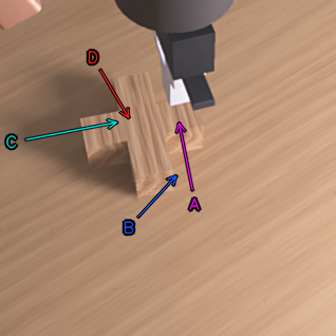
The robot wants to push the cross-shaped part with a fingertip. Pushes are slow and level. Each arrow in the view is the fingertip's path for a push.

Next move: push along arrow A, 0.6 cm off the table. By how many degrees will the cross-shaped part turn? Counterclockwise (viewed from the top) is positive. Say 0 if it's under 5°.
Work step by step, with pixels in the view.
The push goes from [192, 190] to [179, 123].
In the view, it goes mostly up.
The center of mass is at [142, 133]. Projected to the push's height, it's at [143, 139].
The push's line passes right of the center of mass.
Pushing up, right of the center of mass, turns it counterclockwise.
Answer: 31
